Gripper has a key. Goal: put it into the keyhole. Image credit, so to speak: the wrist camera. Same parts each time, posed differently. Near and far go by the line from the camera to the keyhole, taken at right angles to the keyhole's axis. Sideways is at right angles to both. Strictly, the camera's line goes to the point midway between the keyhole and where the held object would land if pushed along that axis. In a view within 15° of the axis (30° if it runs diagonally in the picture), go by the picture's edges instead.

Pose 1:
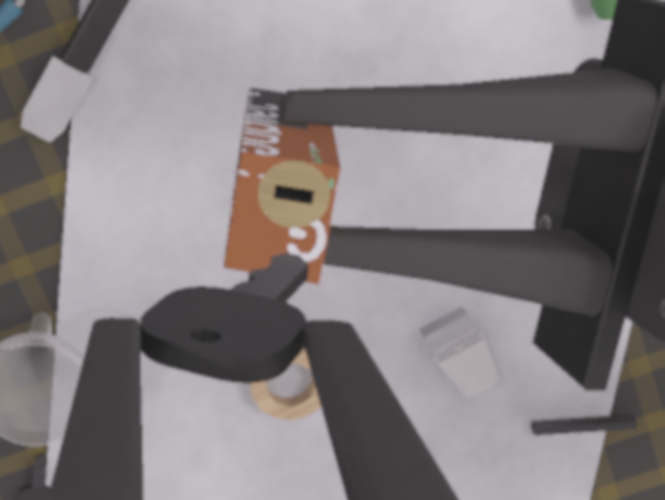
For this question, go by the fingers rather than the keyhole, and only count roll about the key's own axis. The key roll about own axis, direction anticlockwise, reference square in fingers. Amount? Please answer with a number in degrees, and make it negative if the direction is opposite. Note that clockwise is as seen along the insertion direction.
-1
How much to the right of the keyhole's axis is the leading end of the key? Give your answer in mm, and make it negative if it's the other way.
-1
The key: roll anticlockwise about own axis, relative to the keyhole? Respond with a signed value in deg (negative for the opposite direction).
6

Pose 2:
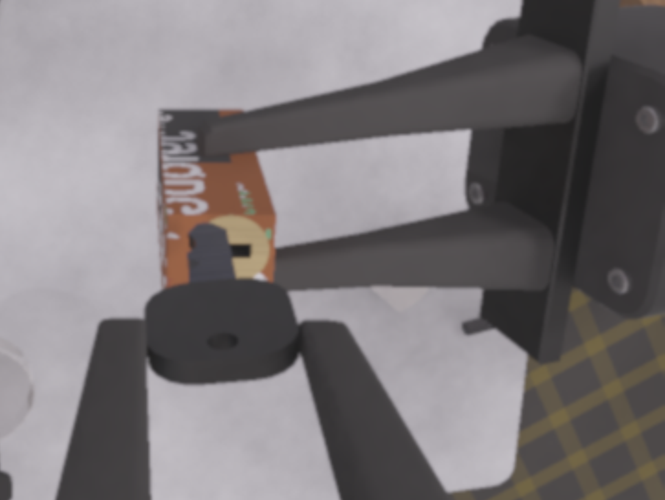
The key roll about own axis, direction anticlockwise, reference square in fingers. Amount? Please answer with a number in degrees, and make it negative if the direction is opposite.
7
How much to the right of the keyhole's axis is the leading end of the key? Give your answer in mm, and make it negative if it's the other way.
-4
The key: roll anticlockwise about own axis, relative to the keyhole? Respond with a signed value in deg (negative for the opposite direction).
7

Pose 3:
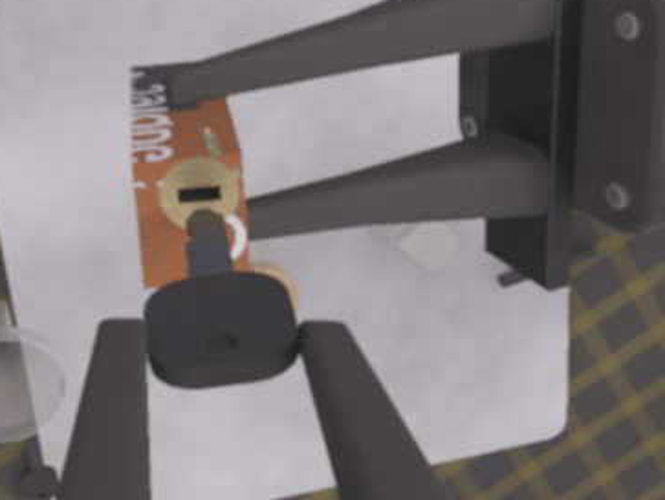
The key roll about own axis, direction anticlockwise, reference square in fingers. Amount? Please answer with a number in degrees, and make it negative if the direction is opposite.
9
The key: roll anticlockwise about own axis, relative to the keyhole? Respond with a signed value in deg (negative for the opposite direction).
4

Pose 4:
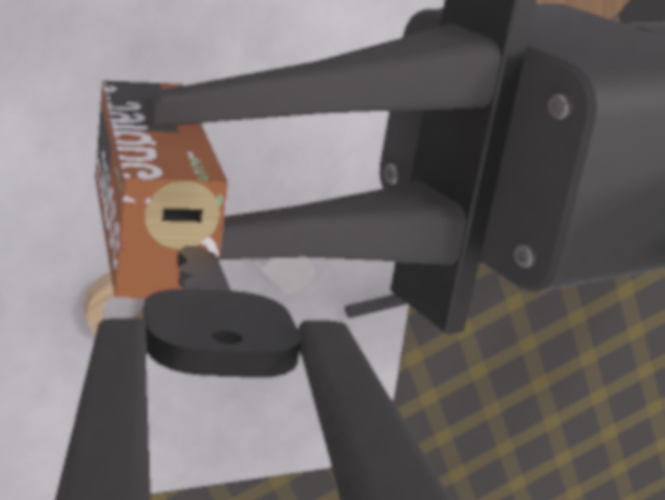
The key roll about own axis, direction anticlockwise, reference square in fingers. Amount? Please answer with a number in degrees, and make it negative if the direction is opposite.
-3
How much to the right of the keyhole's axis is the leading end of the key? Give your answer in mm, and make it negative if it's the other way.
-1
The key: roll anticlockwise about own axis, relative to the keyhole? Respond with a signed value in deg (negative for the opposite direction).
0

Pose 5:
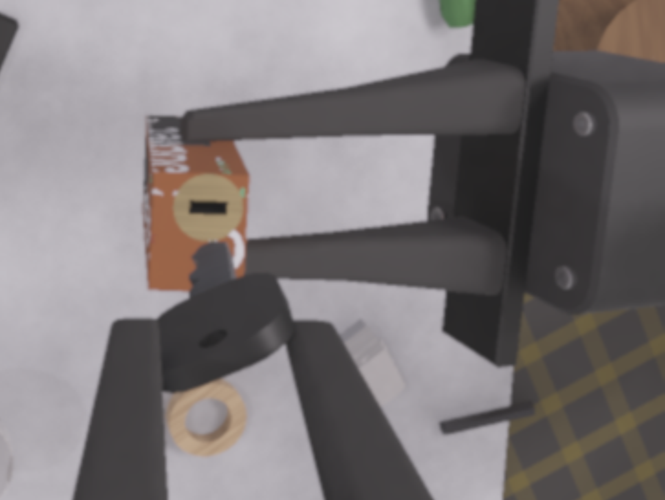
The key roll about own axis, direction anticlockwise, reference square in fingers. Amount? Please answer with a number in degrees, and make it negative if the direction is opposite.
26
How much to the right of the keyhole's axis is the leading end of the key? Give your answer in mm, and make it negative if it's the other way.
-2
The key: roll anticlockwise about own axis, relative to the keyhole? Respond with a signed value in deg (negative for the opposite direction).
28

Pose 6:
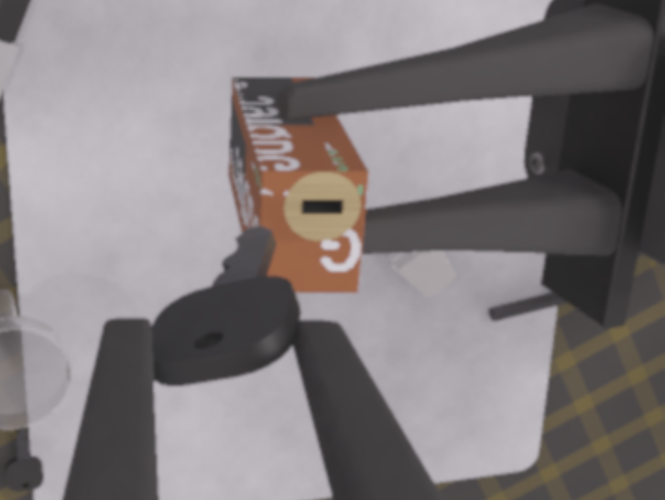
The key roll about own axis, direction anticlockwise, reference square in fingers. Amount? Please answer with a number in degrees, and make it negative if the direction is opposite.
22
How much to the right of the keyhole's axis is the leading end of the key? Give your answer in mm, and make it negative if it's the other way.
-11
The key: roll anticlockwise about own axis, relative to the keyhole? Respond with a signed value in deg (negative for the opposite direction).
22

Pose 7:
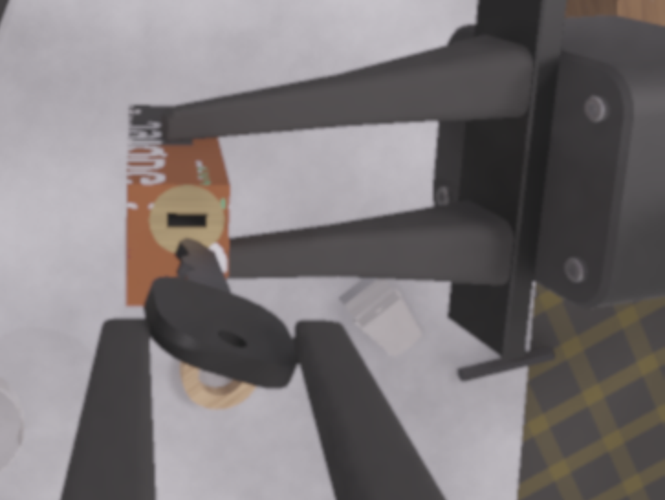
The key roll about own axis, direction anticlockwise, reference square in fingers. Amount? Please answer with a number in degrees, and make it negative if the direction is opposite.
-19
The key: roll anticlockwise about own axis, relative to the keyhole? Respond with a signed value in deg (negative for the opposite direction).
-19

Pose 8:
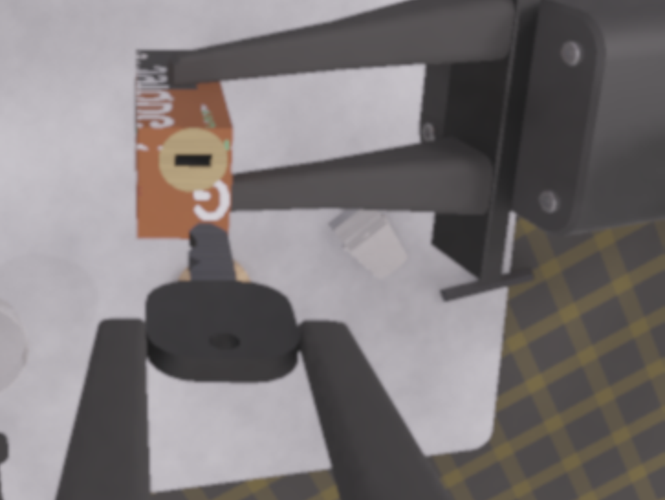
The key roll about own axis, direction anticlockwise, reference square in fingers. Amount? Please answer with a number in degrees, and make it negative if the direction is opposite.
0
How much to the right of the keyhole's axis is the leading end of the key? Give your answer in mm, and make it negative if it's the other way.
0
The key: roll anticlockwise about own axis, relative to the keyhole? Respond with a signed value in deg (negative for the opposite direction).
0
